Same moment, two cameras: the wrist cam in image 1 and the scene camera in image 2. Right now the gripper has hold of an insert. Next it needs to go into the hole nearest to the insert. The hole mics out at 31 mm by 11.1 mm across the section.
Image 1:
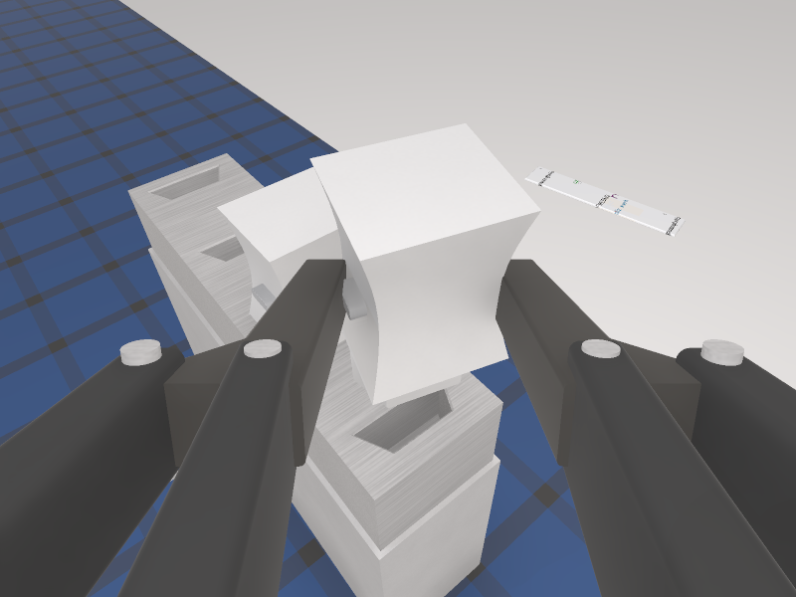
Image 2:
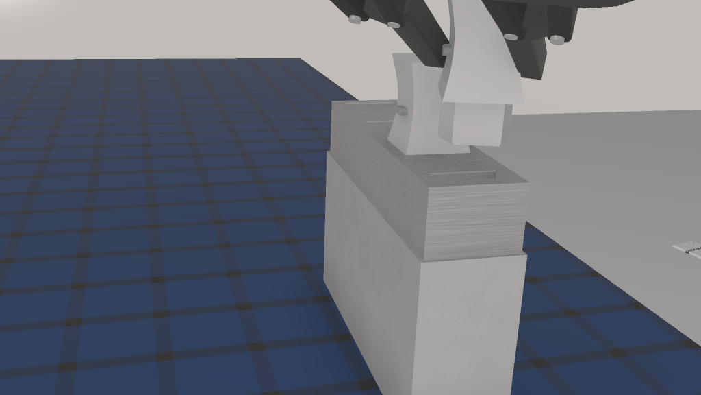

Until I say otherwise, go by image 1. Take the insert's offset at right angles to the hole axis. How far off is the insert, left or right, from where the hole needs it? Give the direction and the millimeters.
2 mm right
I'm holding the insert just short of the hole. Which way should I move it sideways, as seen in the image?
Left.
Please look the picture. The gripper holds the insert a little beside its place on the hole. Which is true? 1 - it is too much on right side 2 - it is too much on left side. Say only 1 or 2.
1
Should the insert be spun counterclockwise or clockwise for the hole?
Counterclockwise
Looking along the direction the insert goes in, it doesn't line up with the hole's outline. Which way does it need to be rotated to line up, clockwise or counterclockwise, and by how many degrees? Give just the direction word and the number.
counterclockwise 17
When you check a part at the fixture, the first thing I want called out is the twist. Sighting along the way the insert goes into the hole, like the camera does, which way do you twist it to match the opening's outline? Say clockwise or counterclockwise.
counterclockwise
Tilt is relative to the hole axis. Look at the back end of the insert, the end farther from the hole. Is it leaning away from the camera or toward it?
Toward it
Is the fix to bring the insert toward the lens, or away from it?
Toward the lens, 1 mm.
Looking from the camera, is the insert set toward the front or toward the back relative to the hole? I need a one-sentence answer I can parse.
It is set toward the back.
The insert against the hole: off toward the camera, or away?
away
